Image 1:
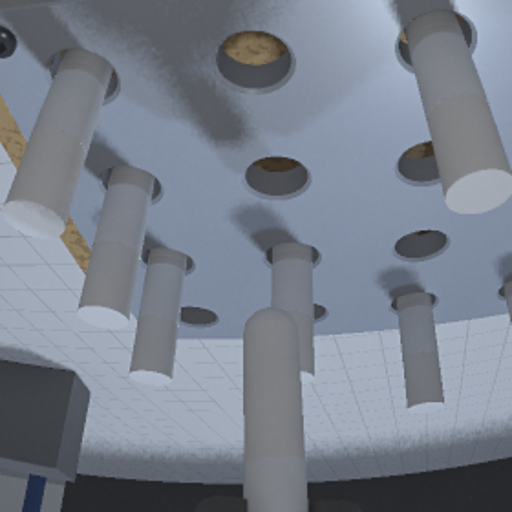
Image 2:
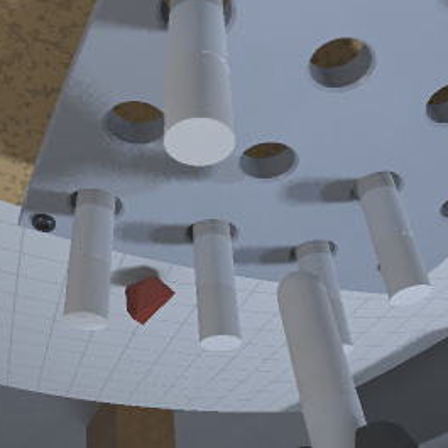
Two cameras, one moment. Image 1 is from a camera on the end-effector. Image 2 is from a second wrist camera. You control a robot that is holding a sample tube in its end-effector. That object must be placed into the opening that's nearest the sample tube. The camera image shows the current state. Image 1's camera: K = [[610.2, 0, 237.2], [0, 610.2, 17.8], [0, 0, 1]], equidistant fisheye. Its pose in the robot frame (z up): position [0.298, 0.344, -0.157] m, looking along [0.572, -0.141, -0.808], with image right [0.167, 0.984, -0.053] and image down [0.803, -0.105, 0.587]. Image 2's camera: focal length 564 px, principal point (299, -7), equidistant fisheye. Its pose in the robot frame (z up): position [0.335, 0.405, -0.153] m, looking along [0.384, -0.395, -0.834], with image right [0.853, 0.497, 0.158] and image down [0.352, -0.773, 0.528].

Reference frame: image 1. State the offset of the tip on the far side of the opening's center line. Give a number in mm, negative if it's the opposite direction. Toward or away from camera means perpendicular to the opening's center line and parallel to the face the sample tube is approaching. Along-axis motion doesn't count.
3.0
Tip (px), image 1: (270, 310)
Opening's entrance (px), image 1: (276, 179)
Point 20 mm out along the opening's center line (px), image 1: (275, 275)
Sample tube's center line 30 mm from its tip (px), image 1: (275, 494)
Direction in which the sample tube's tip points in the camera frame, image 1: [0.00, -0.60, 0.80]
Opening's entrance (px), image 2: (267, 163)
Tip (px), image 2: (296, 274)
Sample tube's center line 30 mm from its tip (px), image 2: (338, 431)
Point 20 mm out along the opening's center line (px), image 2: (281, 246)
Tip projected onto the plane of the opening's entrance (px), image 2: (277, 169)
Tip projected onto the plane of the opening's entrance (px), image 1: (272, 189)

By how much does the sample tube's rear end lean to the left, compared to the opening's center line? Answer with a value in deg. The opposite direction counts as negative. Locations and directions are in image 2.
-2.8

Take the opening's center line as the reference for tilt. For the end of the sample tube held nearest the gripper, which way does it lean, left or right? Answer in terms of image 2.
right
